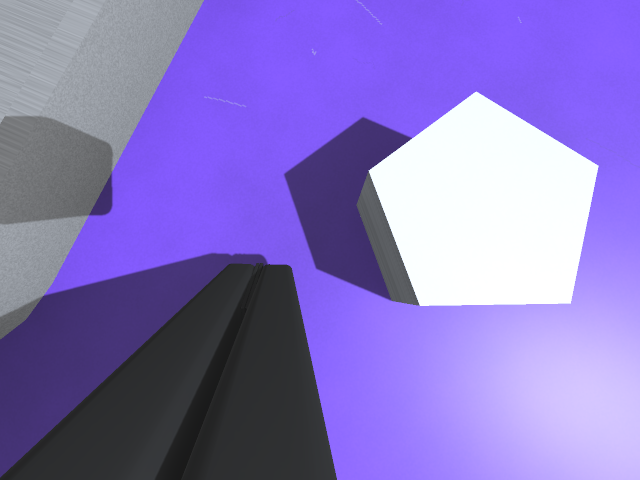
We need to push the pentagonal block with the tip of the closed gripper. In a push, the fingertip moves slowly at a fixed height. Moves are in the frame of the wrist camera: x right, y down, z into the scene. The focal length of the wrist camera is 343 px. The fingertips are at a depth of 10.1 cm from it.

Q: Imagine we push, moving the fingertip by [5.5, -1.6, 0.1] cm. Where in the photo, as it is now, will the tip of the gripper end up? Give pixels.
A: [447, 226]

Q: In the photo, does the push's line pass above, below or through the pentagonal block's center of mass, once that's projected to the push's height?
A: Through it

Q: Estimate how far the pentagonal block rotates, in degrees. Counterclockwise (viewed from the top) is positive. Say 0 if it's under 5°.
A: 0
